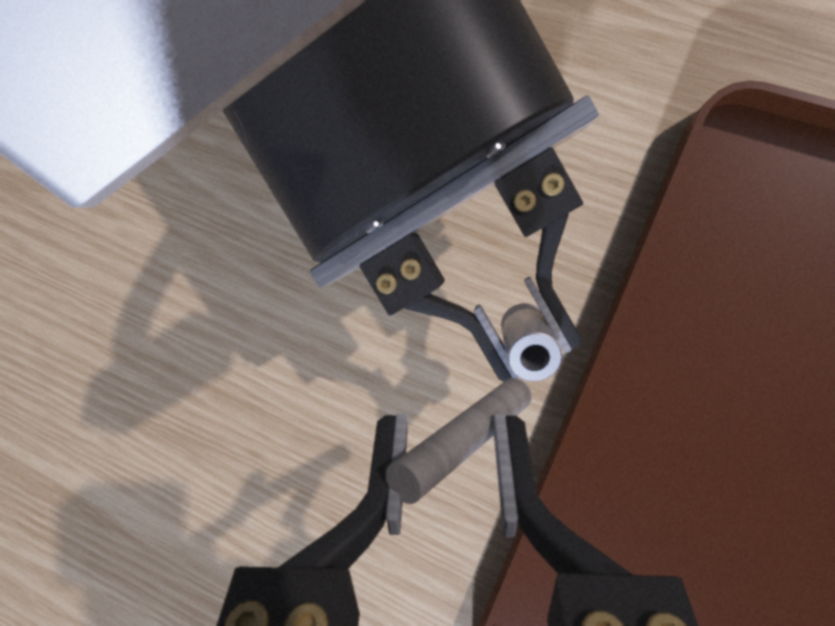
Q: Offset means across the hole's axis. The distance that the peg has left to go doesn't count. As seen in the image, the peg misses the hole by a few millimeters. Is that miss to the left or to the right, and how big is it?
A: To the left, 6.6 mm

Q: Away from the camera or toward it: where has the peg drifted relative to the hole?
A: Toward it

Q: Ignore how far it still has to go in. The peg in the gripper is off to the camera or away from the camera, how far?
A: To the camera, 2.6 mm.

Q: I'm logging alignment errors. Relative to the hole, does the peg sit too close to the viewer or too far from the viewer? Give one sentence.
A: It sits too close to the viewer.

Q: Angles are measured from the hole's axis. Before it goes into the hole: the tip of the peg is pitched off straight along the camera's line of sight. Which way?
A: Away from the lens

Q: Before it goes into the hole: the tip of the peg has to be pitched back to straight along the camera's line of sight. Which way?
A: Toward the lens

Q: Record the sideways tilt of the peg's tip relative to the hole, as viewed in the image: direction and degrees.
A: Right, 31.1°

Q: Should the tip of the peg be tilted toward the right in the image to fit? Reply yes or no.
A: no

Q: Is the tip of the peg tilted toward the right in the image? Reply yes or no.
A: yes
